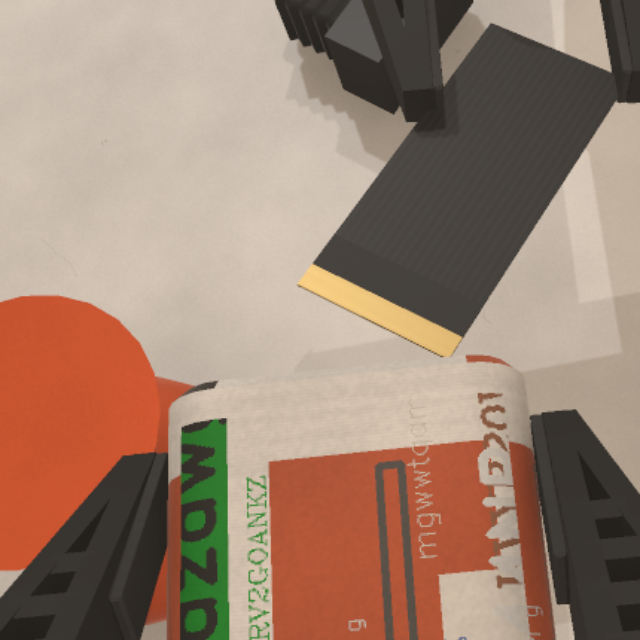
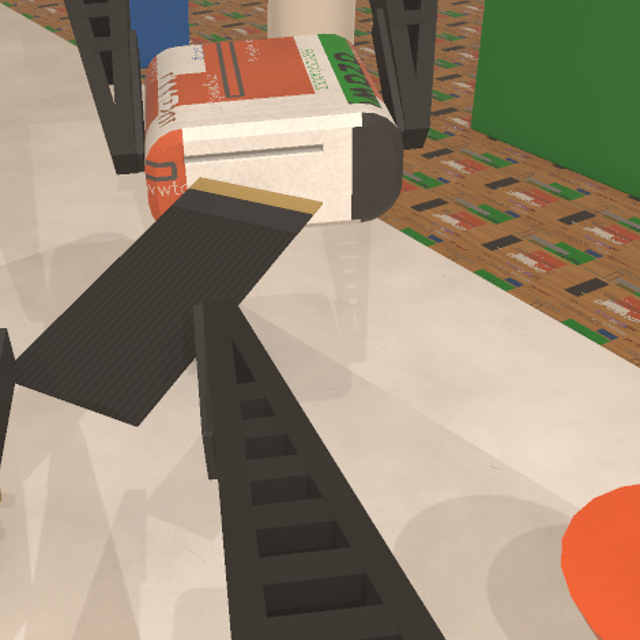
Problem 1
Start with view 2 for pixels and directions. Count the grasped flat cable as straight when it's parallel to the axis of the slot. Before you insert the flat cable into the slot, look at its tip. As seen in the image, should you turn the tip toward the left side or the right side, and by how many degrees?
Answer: The left side, 35 degrees

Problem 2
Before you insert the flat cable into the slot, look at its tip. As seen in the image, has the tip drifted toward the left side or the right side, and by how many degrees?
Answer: The right side, 35 degrees

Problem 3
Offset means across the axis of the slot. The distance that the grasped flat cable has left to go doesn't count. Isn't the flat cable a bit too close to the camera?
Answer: No

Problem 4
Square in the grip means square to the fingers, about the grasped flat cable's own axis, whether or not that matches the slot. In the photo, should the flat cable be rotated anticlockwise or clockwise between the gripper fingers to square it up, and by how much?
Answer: It should be rotated 2° clockwise between the fingers.

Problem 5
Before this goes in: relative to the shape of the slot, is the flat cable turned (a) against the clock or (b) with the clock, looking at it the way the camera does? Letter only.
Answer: a

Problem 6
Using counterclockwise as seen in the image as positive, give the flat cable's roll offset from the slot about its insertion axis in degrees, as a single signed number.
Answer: 2

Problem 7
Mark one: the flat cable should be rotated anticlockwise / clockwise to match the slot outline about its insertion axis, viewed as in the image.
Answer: clockwise
